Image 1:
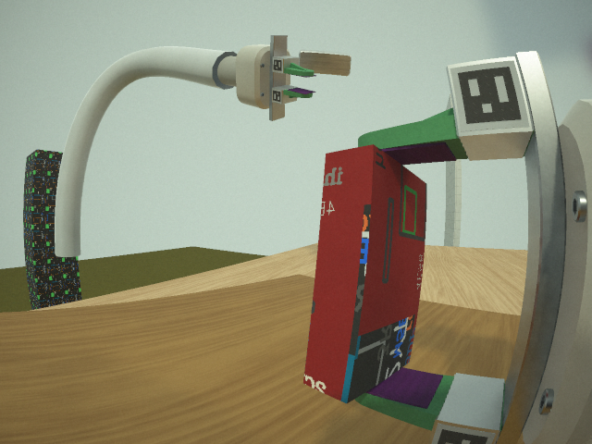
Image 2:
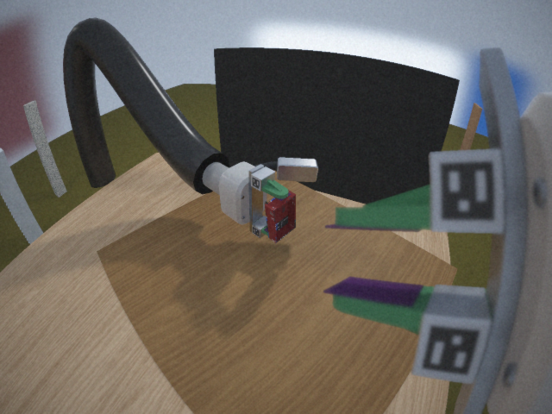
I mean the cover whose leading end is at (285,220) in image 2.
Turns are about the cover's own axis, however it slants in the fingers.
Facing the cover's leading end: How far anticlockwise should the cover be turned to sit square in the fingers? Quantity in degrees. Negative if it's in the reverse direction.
-8

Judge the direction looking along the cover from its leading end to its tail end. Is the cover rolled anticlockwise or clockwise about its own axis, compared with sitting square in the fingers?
Anticlockwise

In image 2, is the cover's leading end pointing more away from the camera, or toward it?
Toward

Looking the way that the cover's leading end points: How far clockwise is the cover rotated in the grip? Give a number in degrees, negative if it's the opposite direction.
8
